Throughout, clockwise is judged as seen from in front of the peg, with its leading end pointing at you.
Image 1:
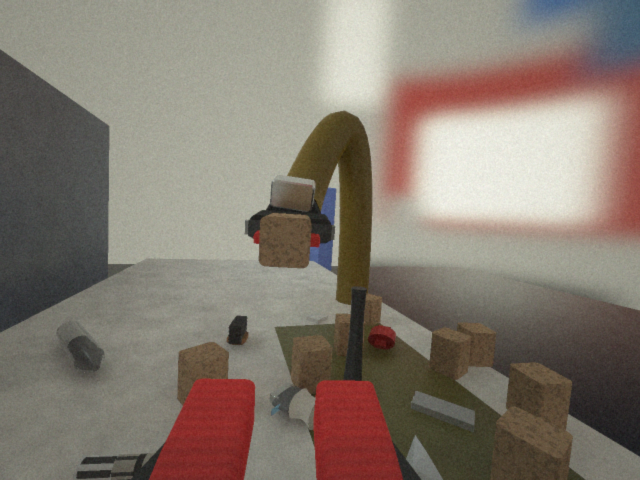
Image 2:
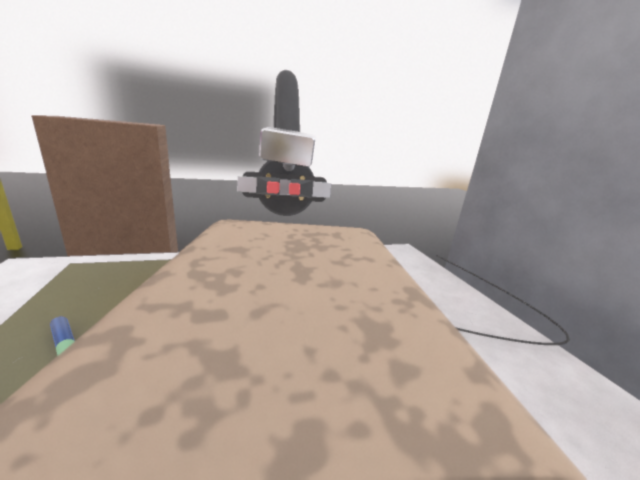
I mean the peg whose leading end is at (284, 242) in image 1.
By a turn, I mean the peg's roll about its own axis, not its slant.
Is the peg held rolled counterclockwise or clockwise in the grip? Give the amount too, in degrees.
0°
